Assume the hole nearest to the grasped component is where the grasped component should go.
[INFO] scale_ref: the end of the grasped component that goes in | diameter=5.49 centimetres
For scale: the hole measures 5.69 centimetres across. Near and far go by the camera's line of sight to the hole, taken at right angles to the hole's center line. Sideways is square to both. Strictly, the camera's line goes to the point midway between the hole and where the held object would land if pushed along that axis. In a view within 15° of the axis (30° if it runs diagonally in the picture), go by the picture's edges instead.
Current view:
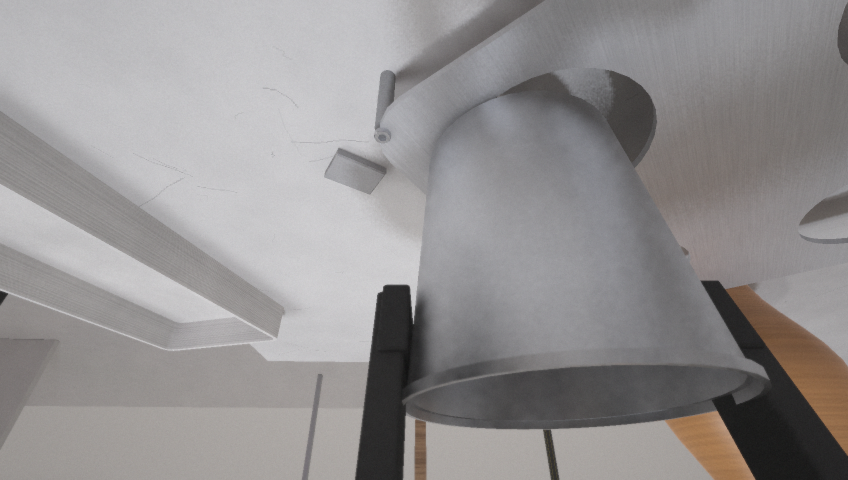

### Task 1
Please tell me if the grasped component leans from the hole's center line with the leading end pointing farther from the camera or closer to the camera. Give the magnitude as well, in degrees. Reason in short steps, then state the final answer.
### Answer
If it were straight, the grasped component would be seen about 47° from end-on
It's seen about 47° from end-on
Its tail end leans 47 - 47 = 0°
Answer: 0°
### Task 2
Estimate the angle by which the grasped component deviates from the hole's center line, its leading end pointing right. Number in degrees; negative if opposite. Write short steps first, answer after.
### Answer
Leading end at [517, 168]
50 mm back along its center line: [546, 321]
If it were straight, that would be at [546, 321]
The difference has a component of 0.0 px right
At about 4.38 px/mm, that's 0.0 / 4.38 = 0.0 mm
Its tail end leans asin(0.0 / 50) = 0° that way
Answer: 0
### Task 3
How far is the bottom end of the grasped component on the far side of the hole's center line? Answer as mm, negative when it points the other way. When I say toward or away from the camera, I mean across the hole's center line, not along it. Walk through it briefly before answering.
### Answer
Leading end at [517, 168], hole at [551, 155]
Gap along the axis ≈ 1.1 mm
Pushed straight in, it lands at [516, 165]
Its miss has a component of 0.6 px farther from the camera
Scale that way ≈ 2.25 px/mm
Offset = 0.6 / 2.25 = 0.3 mm
Answer: 0.3
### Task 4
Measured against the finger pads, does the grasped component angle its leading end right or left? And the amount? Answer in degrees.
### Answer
0°
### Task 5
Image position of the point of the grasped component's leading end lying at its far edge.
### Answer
[531, 217]
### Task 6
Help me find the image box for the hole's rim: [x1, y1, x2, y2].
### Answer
[458, 67, 656, 213]
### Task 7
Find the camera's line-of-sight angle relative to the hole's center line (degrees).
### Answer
47
